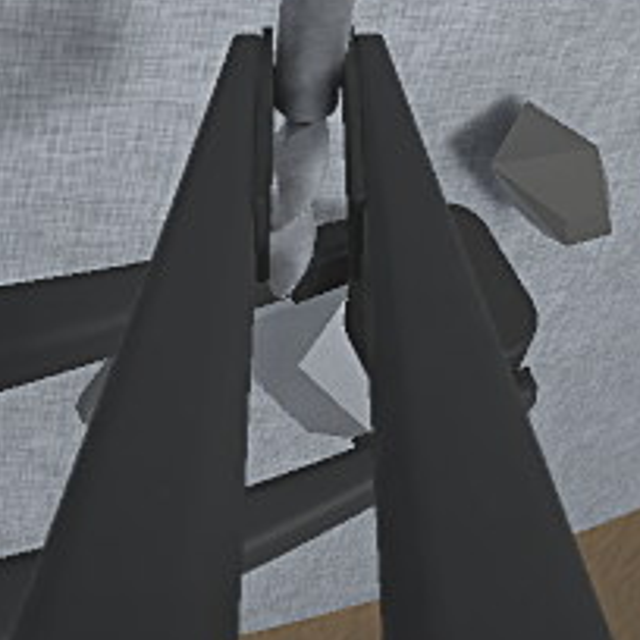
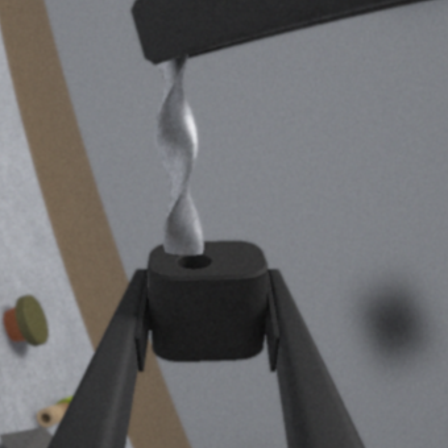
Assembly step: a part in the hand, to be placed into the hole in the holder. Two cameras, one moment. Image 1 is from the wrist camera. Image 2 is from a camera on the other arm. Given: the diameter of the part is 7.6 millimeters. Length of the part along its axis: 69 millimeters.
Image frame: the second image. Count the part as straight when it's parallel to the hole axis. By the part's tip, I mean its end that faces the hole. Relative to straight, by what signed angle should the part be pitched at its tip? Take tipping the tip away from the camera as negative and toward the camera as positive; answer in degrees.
-5°
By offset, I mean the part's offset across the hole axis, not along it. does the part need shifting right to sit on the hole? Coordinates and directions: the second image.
yes
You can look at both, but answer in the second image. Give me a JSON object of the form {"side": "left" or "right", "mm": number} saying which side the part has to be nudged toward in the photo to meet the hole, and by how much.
{"side": "right", "mm": 2.1}
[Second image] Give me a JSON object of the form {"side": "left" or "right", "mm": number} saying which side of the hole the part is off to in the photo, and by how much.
{"side": "left", "mm": 2.1}
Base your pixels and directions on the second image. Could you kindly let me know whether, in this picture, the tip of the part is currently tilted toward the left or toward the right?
The tip is tilted toward the right.
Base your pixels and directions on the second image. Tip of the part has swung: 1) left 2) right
2
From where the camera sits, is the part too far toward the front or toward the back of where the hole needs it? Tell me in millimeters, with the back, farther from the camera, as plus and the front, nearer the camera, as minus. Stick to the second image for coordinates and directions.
-21.4 mm
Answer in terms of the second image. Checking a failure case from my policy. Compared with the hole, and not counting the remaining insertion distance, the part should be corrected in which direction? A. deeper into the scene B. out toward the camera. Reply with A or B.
A
